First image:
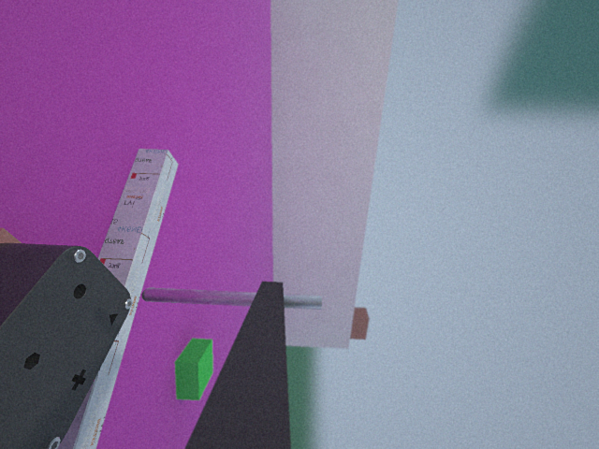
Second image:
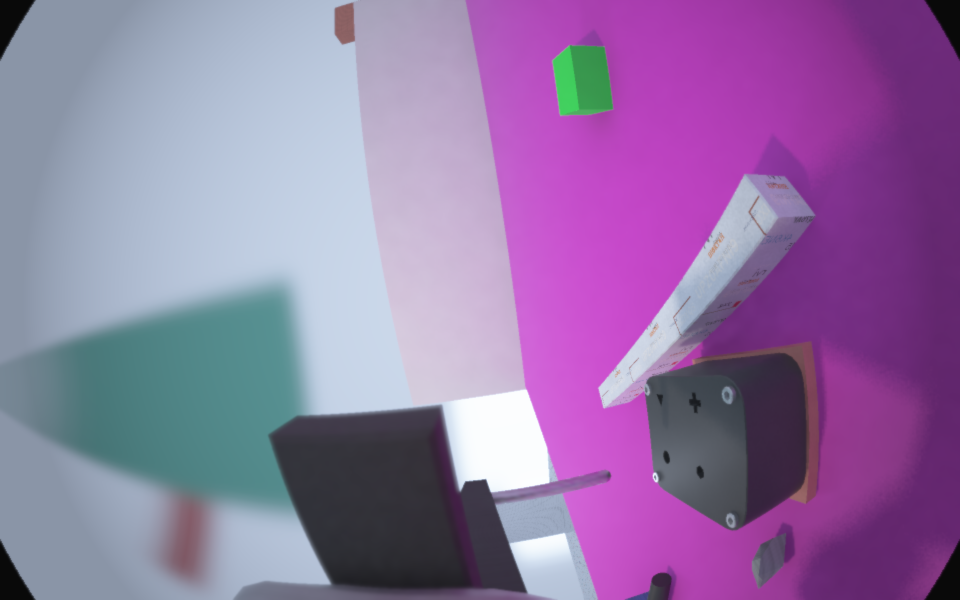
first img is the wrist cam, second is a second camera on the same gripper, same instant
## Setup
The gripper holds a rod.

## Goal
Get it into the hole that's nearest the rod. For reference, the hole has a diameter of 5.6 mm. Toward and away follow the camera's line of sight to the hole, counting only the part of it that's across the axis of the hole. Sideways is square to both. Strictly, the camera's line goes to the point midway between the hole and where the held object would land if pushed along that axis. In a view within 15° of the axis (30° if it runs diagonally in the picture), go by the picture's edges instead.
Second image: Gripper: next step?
It's lined up and straight, so push it straight in.
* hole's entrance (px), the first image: (80, 291)
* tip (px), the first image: (143, 294)
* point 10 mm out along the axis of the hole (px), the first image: (105, 292)
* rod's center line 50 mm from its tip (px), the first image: (270, 300)
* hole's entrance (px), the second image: (666, 457)
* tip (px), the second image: (610, 474)
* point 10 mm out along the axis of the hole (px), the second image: (644, 464)
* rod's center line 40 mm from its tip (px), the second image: (507, 496)
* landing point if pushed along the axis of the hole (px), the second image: (666, 457)
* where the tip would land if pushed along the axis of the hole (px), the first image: (80, 291)
